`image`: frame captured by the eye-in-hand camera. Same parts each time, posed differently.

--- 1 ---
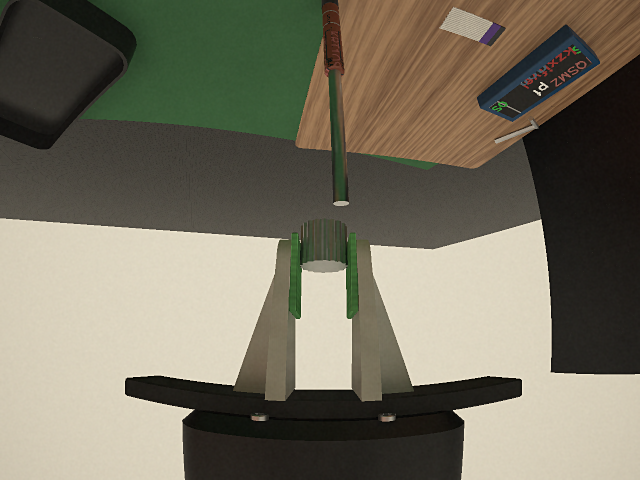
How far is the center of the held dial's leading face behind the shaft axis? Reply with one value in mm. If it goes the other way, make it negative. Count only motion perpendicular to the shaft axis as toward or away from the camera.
5.9

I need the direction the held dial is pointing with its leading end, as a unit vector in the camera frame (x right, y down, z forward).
[0.00, -0.94, 0.35]

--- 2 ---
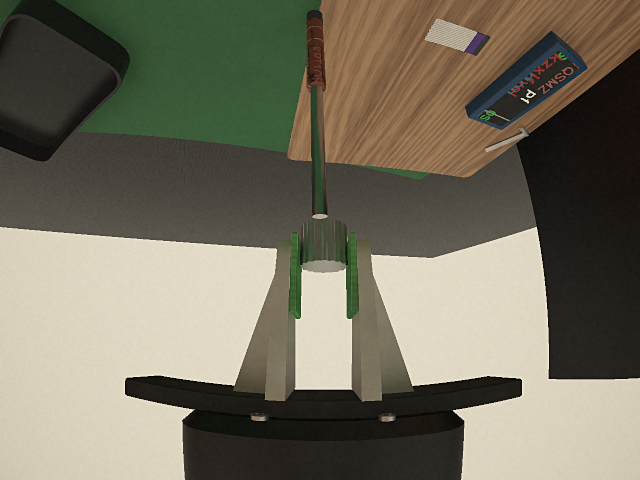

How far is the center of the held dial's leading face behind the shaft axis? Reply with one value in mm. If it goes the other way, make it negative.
1.5

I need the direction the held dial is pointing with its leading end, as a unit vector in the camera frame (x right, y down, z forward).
[0.00, -0.94, 0.35]

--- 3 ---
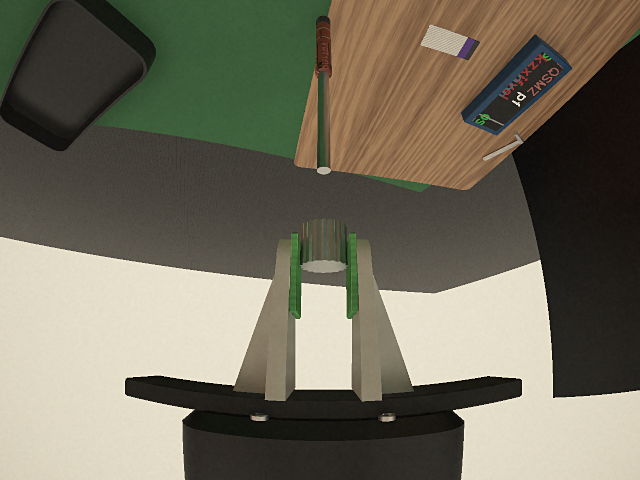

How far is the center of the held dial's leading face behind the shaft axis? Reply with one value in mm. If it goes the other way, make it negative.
0.0

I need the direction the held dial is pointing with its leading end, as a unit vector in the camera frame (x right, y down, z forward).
[0.00, -0.94, 0.35]

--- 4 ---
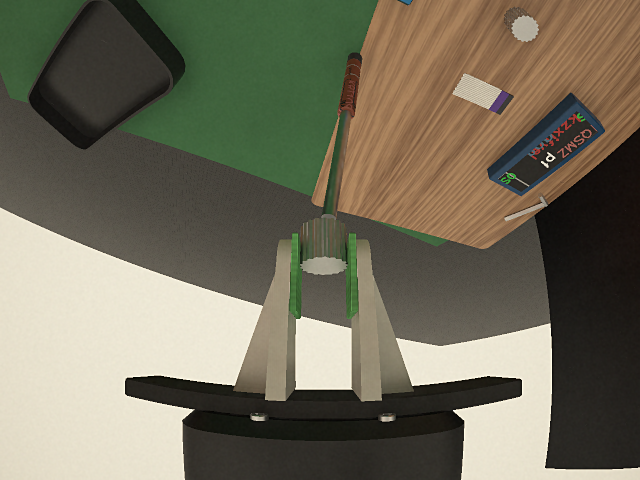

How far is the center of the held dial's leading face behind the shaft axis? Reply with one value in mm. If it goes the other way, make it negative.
0.9

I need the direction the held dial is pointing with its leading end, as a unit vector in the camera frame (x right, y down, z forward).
[0.00, -0.89, 0.45]
